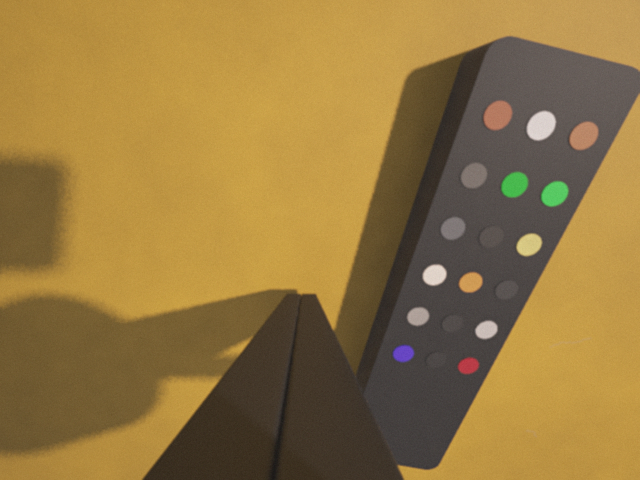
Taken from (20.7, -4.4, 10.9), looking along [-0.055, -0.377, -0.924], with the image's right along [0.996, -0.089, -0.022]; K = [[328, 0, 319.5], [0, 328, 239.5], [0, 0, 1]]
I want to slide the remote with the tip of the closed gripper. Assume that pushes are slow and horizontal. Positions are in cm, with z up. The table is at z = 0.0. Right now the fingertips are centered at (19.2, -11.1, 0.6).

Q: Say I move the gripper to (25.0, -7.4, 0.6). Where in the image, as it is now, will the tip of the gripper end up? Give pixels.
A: (469, 194)

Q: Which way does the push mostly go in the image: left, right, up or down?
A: right

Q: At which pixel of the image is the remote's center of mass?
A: (448, 299)

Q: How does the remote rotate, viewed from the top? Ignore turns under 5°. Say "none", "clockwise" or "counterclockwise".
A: clockwise

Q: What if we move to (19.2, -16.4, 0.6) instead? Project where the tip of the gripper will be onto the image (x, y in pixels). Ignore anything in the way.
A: (315, 409)
